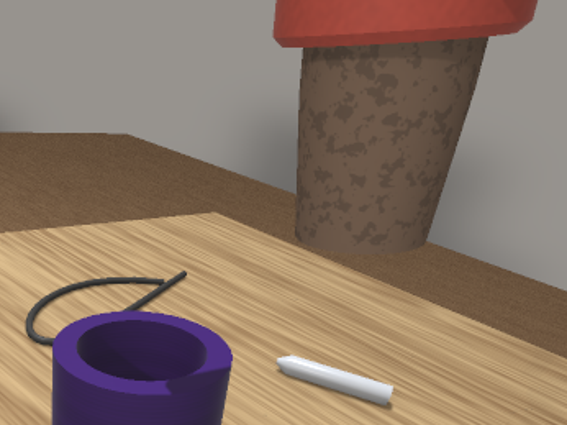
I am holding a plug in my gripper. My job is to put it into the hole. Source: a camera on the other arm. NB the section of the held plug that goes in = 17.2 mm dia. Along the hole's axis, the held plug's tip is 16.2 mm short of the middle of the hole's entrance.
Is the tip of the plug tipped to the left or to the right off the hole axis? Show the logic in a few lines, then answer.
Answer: Tip at (358, 236)
20 mm back along its center line: (389, 50)
If it were straight, that would be at (407, 50)
The difference has a component of 16.5 px to the left
At about 10.36 px/mm, that's 16.5 / 10.36 = 1.6 mm
Its back end leans asin(1.6 / 20) = 5° that way, so its tip points to the right
So: right
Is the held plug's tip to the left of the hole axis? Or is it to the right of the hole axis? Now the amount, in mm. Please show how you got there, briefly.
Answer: Tip at (358, 236), hole at (141, 348)
Gap along the axis ≈ 16.2 mm
Pushed straight in, it lands at (327, 354)
Its miss has a component of 184.7 px to the right
Scale that way ≈ 7.65 px/mm
Offset = 184.7 / 7.65 = 24.1 mm
So: right, 24.1 mm
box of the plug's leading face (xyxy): [295, 221, 425, 254]
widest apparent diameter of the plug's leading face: 131 px
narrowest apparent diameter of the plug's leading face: 32 px
